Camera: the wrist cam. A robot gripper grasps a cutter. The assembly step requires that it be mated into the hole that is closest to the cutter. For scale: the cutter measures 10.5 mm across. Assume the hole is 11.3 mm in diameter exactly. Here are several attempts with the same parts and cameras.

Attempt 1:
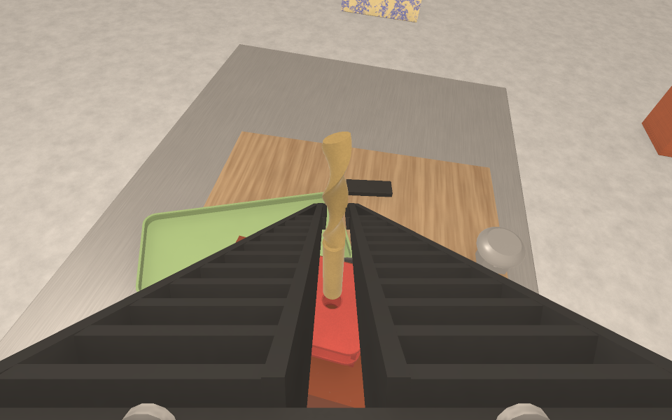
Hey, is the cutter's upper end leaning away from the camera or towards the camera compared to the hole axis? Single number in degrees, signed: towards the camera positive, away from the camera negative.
2

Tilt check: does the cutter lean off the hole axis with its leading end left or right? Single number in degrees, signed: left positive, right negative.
-2

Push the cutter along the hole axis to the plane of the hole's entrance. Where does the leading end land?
[330, 310]

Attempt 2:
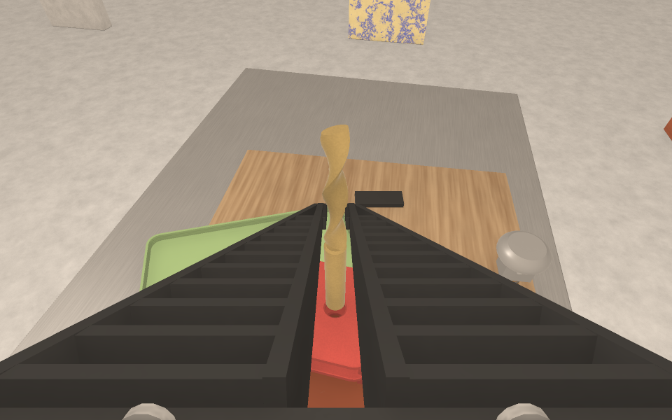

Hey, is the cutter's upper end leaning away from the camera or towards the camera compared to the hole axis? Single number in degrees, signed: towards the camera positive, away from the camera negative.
0

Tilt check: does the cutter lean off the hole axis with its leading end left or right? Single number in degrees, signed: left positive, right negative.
0

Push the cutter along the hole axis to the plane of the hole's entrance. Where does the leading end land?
[335, 307]

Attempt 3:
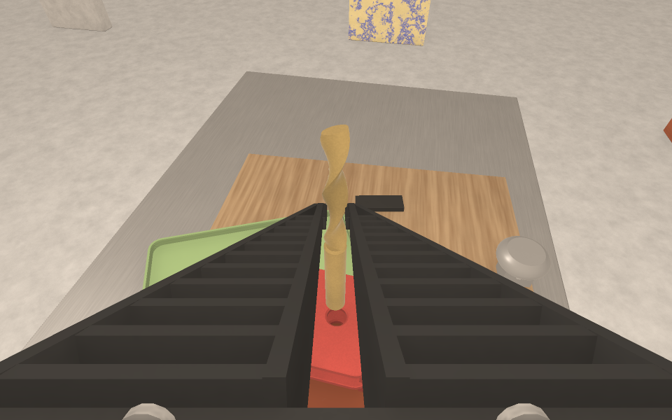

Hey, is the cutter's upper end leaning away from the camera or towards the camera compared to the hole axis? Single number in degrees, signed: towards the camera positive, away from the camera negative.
0

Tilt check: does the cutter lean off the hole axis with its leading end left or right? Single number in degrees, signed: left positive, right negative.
0

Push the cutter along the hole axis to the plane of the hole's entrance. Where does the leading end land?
[335, 312]

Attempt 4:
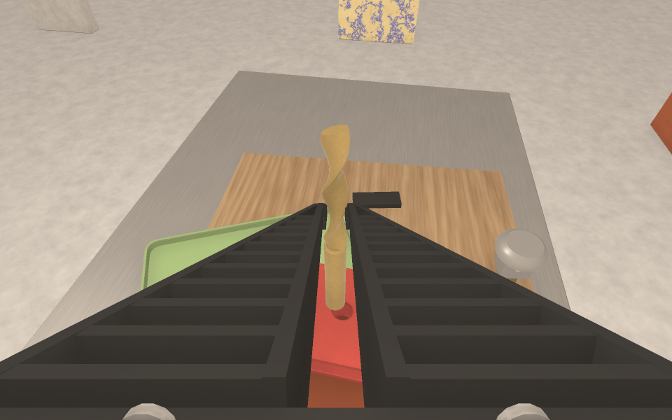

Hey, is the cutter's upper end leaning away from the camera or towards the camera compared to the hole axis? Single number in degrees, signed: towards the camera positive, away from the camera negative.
0

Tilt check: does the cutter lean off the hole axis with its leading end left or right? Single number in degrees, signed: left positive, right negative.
0

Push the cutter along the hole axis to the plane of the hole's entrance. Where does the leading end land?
[335, 309]

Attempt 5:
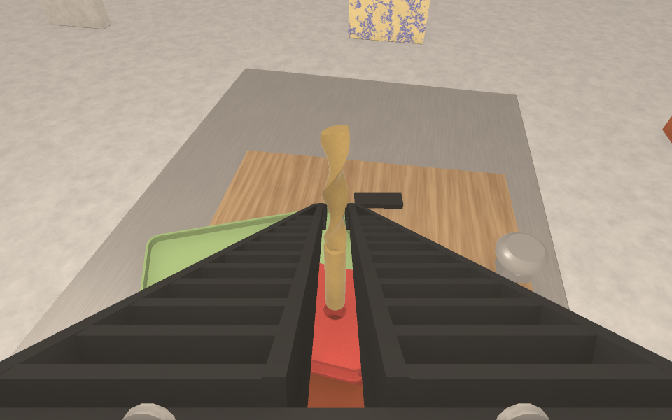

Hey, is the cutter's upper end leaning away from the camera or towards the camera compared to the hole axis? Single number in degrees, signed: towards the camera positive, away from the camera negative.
0

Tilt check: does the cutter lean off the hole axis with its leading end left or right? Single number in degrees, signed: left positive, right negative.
0

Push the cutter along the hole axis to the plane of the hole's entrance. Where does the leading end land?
[335, 309]

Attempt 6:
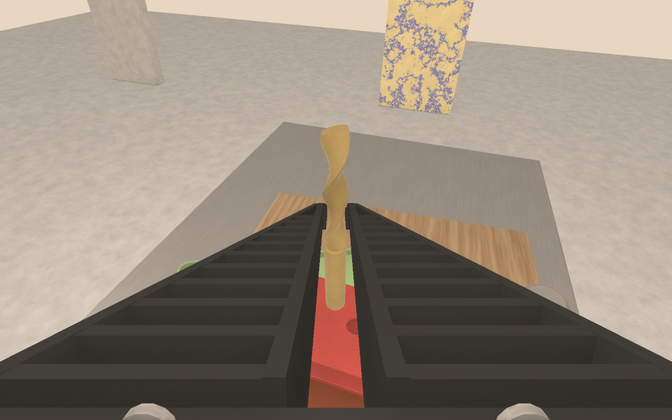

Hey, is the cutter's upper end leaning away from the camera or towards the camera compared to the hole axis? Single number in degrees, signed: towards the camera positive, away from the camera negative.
9

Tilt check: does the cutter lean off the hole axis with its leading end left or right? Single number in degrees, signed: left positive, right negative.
-1

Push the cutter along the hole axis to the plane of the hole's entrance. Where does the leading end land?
[334, 329]

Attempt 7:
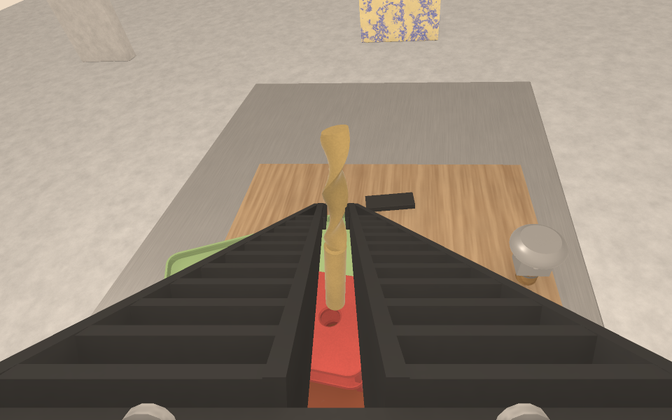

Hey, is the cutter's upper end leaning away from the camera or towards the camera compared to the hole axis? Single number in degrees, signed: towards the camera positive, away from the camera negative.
2

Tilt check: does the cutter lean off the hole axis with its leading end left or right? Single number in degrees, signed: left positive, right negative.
6

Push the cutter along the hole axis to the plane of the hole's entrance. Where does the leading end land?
[337, 311]

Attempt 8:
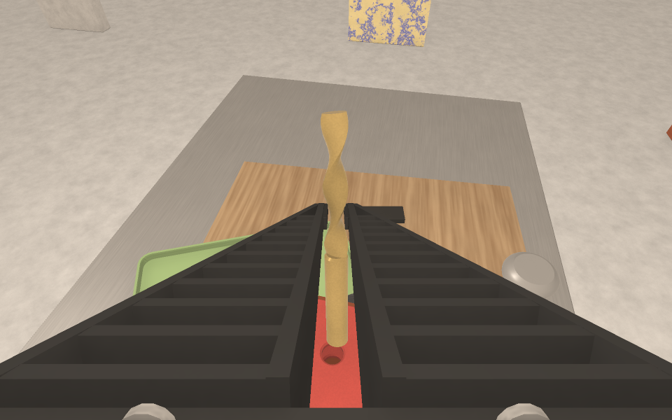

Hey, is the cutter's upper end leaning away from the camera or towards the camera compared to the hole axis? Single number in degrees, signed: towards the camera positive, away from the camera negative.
-20

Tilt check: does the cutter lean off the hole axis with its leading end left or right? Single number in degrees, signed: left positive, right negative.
-1

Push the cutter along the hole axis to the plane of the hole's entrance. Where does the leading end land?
[337, 352]
